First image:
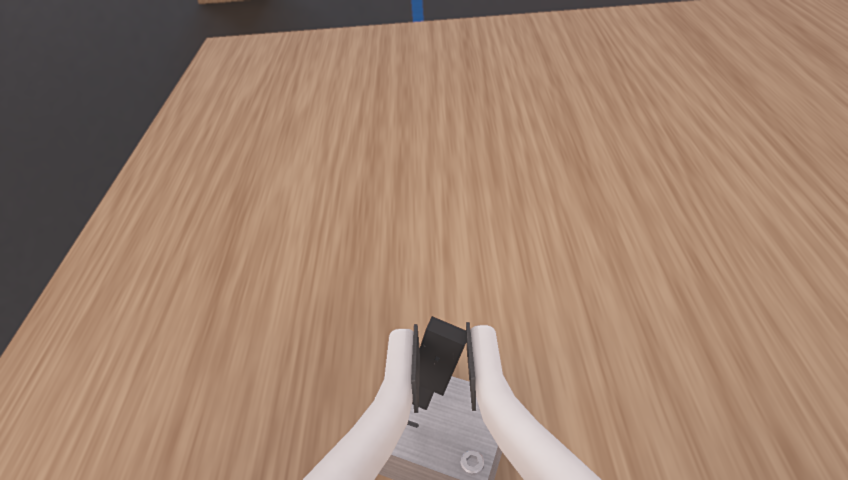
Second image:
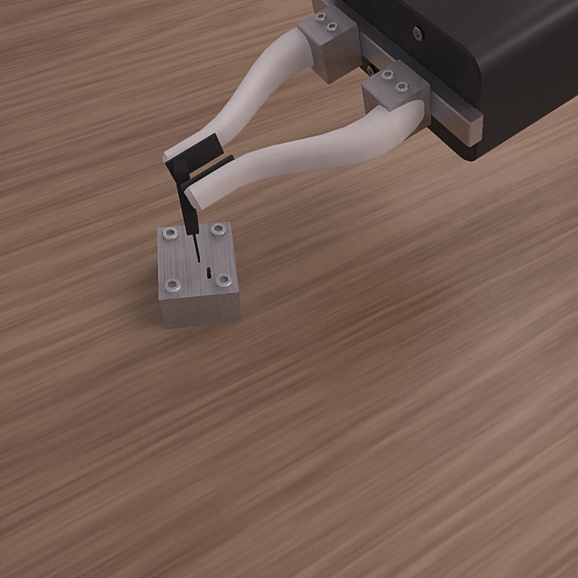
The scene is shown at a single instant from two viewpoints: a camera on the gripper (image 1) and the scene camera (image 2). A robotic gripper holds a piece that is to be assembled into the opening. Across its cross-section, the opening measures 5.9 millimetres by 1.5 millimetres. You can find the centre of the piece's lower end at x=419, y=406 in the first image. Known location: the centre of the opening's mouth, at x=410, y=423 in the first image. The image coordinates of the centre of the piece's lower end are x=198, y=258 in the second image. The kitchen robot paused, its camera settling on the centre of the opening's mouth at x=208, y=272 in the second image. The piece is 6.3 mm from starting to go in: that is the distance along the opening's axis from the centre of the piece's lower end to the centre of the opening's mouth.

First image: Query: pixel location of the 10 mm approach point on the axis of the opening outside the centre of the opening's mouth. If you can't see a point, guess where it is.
x=407, y=407
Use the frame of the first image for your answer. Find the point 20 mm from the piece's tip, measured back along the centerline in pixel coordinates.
x=432, y=372
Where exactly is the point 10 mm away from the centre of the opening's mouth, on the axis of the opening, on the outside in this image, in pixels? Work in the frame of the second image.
x=206, y=256
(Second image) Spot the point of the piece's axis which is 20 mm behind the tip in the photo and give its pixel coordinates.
x=190, y=215
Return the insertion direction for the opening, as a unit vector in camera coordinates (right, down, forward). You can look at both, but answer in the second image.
[-0.02, 0.62, 0.78]
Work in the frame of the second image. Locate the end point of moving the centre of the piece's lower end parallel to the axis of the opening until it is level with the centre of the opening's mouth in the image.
x=200, y=269
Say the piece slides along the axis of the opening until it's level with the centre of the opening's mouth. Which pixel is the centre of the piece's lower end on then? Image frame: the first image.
x=420, y=416
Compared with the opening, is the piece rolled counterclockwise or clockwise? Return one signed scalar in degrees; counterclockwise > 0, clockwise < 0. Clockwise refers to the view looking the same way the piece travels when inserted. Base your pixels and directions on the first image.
+1
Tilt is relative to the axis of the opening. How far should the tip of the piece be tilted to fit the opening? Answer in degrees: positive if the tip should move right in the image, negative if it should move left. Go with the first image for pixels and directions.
+14°
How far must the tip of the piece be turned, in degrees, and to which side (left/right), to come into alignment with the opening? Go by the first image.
14 degrees, right
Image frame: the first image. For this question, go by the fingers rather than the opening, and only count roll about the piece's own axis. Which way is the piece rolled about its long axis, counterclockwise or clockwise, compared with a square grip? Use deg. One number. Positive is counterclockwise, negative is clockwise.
-21
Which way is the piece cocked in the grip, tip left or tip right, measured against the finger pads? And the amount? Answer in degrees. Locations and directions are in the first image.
14° left
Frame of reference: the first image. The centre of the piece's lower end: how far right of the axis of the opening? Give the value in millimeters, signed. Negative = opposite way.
+4
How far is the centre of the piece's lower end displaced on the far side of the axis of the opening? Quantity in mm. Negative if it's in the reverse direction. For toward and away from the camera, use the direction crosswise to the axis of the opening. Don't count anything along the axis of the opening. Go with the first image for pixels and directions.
+2
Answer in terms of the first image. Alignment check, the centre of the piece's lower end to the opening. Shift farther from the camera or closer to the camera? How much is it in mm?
2 mm closer
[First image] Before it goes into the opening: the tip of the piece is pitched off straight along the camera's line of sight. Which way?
Away from the lens
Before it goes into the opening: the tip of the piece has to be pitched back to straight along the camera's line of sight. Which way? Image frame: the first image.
Toward the lens
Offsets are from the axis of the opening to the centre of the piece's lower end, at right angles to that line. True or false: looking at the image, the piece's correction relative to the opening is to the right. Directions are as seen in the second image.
True
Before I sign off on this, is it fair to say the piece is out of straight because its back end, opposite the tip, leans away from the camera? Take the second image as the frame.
Yes
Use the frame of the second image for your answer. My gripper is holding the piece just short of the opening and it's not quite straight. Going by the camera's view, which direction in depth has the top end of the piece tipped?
Away from the camera
